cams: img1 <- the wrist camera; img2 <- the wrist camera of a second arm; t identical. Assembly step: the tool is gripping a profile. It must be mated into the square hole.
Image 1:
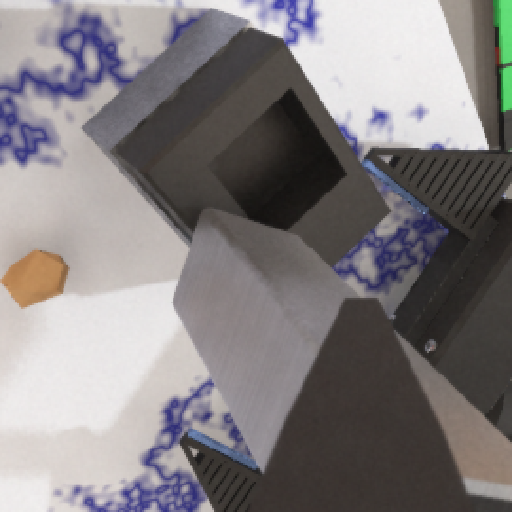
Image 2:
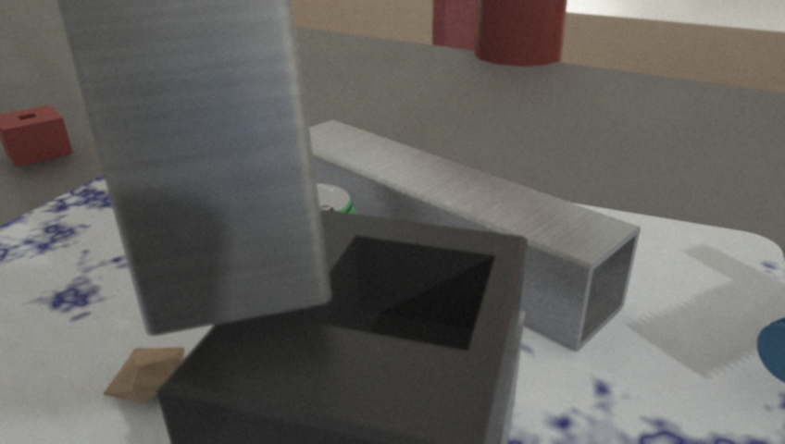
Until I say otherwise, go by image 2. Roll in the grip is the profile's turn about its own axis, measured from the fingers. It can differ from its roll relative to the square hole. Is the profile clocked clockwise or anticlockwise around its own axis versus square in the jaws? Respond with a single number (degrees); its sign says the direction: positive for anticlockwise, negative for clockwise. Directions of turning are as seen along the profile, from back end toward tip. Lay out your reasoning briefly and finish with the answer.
Across its tip, its midline runs from [154, 295] to [320, 265]
Square in the fingers, that would run from [158, 309] to [309, 253]
So it's rolled about 24° clockwise
Final answer: -24

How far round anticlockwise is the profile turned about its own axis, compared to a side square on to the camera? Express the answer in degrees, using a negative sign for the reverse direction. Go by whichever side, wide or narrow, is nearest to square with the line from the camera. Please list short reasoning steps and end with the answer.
Across its tip, its midline runs from [154, 295] to [320, 265]
Square to the camera, that would run from [153, 297] to [320, 263]
So it's rolled about 3° clockwise
Final answer: -3

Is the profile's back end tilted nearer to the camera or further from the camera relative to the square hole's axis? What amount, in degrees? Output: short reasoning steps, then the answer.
Tip at [239, 279]
30 mm back along its center line: [208, 117]
If it were straight, that would be at [214, 123]
The difference has a component of 9.1 px further from the camera
At about 2.19 px/mm, that's 9.1 / 2.19 = 4.2 mm
Its back end leans asin(4.2 / 30) = 8° that way, so its tip points nearer to the camera
Final answer: 8° further

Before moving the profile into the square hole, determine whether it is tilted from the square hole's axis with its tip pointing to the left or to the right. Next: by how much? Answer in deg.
3° right

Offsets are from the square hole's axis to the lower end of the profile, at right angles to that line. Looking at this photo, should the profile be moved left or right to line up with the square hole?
It should be moved right.

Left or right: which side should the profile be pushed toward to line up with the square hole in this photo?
right

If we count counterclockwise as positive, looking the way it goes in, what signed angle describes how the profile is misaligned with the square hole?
31°

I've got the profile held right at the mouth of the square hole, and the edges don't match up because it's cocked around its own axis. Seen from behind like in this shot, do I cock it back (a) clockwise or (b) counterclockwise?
a

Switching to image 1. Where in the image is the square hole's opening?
[280, 170]

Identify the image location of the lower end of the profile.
[237, 272]

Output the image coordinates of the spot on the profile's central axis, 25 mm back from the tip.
[262, 305]

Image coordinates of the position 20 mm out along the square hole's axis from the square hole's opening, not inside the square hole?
[314, 190]

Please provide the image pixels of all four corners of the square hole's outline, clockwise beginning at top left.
[206, 165], [291, 87], [347, 174], [271, 245]

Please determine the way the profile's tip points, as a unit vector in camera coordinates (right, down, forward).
[-0.38, -0.49, 0.78]

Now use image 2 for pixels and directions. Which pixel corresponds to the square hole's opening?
[403, 285]

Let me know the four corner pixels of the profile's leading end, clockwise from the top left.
[162, 261], [310, 236], [333, 301], [144, 338]

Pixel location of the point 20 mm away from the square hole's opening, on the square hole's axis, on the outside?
[403, 190]

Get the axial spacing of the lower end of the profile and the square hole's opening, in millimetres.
3.8

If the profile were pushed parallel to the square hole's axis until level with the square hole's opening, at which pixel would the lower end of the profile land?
[242, 296]

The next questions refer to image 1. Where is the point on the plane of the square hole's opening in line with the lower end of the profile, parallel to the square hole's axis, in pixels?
[232, 267]

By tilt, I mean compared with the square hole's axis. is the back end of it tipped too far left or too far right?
left

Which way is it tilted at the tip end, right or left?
right

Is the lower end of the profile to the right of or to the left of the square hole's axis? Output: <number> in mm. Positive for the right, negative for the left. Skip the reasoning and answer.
-16.9

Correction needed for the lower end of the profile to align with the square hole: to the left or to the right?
Right
